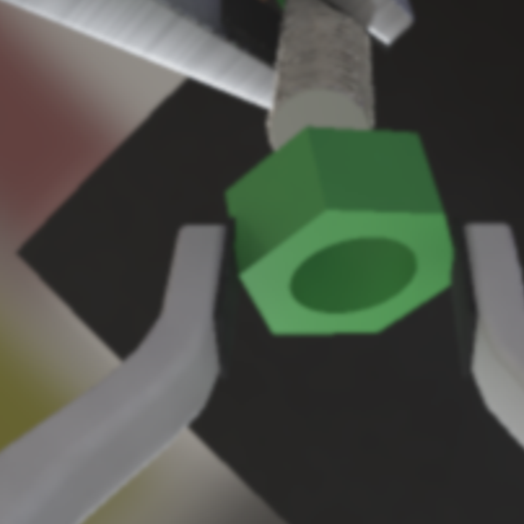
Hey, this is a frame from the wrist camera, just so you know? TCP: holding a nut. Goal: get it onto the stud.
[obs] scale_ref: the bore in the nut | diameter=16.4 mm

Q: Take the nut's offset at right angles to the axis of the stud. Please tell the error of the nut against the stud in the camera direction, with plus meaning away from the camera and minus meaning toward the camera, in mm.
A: -0.8 mm
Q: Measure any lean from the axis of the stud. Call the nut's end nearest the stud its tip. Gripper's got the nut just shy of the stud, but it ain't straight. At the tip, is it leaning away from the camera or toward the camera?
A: Toward
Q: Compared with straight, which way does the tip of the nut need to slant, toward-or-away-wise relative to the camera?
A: Away from the camera
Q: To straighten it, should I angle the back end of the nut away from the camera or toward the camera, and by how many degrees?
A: Toward the camera, 16 degrees
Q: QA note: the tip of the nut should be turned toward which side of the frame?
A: Right
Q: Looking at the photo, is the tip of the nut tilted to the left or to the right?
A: To the left.
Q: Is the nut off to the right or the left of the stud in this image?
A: The right
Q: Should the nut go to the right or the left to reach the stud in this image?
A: The left
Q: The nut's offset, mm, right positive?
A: 2.1 mm
